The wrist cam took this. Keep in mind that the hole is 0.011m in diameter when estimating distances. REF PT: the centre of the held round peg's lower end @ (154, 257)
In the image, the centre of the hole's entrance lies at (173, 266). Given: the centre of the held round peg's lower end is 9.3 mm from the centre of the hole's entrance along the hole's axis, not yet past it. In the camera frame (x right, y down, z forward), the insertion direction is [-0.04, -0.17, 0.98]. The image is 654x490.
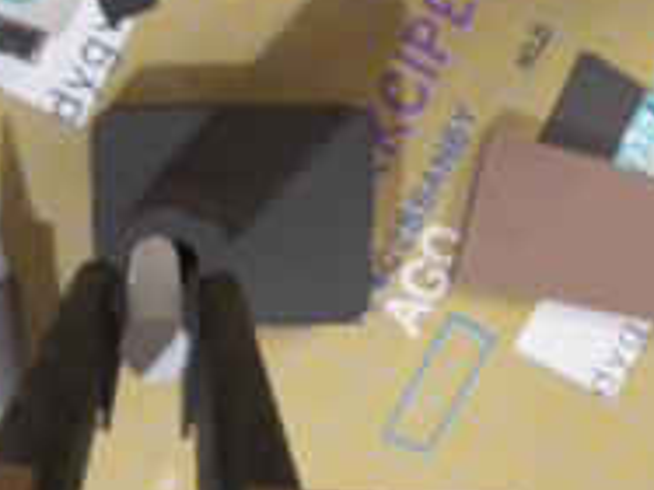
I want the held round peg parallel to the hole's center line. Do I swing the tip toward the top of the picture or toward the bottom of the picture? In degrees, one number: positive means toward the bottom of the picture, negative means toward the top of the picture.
-1.2
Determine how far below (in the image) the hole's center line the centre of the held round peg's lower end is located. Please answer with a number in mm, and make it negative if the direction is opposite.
-3.7
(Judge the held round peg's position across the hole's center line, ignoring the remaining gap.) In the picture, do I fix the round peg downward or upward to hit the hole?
Fix it downward in the picture.
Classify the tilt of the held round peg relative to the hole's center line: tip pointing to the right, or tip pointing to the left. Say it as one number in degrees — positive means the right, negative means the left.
-1.4
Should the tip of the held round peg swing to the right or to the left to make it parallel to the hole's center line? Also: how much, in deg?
right, 1.4°
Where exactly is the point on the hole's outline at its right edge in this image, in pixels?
(200, 266)
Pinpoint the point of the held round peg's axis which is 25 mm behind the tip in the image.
(154, 284)
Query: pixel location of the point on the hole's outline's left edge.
(146, 266)
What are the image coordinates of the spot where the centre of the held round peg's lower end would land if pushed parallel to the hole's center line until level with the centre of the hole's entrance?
(155, 248)
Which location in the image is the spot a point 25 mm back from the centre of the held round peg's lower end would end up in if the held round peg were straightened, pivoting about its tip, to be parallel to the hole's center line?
(150, 287)
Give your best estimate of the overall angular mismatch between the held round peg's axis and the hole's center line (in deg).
1.8°
